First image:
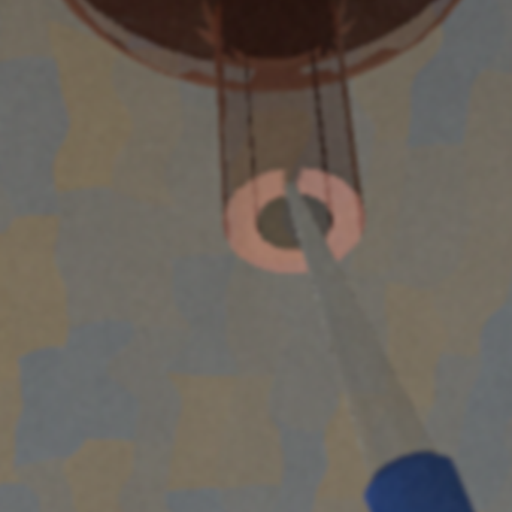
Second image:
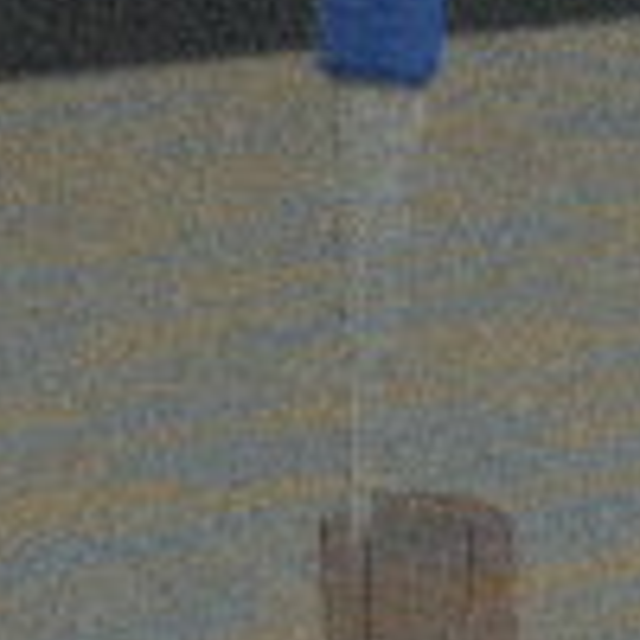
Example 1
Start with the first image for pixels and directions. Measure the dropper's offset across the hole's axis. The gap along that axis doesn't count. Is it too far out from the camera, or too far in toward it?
Too far in toward the camera, 4.5 mm.
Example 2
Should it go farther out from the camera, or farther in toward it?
Farther out from the camera, 4.5 mm.
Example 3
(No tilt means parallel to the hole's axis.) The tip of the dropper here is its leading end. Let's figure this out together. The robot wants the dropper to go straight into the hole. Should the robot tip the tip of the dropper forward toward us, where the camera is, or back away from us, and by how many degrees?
Back away from us, 14.8 degrees.
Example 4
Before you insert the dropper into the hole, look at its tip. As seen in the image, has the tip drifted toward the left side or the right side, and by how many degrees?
The left side, 14.3 degrees
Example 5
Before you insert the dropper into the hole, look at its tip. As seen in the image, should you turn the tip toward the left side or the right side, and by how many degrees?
The right side, 14.3 degrees
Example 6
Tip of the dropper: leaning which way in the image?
Left
